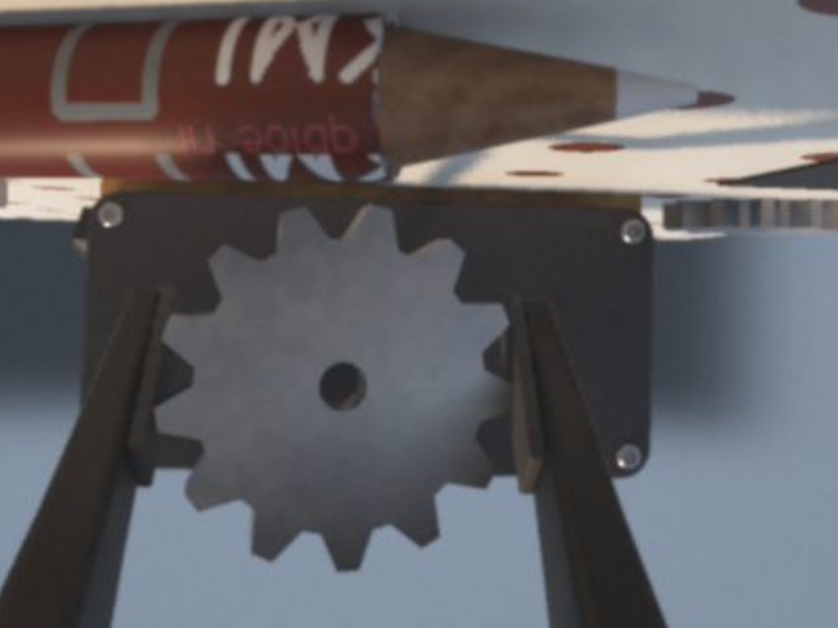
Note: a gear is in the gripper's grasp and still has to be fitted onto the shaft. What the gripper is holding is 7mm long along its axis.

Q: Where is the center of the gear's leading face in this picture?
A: [336, 379]

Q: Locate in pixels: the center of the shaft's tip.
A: [336, 366]

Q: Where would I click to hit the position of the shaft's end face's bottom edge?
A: [336, 385]

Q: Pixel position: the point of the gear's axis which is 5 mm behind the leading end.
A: [341, 384]

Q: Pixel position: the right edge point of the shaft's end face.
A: [355, 366]

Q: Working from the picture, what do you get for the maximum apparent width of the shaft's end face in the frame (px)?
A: 38 px

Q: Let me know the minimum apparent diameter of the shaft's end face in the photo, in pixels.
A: 37 px

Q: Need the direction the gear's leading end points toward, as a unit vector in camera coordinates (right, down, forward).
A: [-0.18, 0.03, 0.98]

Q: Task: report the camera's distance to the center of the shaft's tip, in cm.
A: 14.4 cm

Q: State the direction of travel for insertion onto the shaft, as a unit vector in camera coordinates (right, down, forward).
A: [-0.04, 0.04, 1.00]

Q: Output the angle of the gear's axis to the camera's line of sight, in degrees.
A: 11°

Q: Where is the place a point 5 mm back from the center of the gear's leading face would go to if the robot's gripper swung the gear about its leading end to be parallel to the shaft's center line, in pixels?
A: [335, 384]

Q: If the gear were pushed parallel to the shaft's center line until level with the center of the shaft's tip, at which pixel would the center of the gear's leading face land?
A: [337, 367]

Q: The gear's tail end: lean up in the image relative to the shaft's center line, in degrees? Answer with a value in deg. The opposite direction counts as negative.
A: -1
